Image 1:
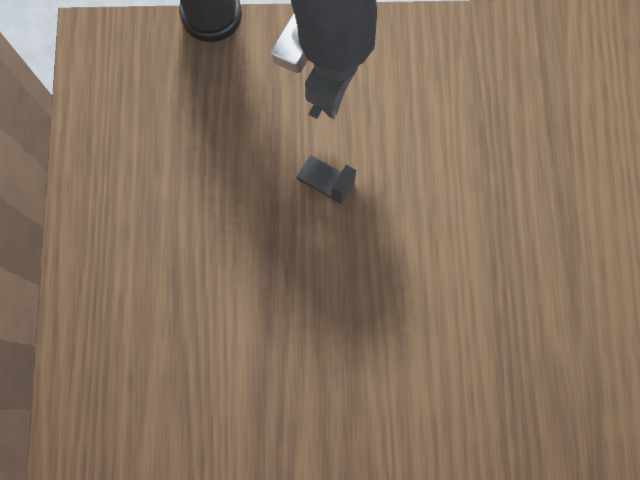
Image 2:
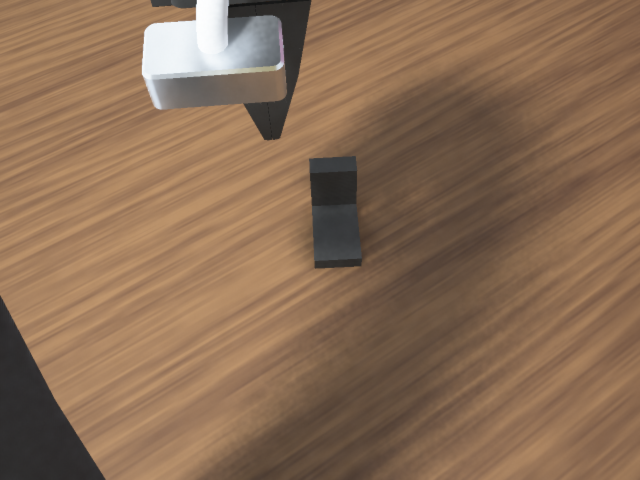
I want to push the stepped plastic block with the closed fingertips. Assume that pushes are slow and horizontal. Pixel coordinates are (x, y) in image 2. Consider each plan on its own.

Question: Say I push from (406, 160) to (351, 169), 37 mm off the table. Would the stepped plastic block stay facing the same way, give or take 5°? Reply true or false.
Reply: false

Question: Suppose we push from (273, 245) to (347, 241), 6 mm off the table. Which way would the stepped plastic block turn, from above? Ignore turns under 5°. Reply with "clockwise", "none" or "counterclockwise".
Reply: counterclockwise

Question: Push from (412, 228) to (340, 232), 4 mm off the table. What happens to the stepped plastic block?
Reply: It slides, and turns clockwise by about 30° (seen from above).
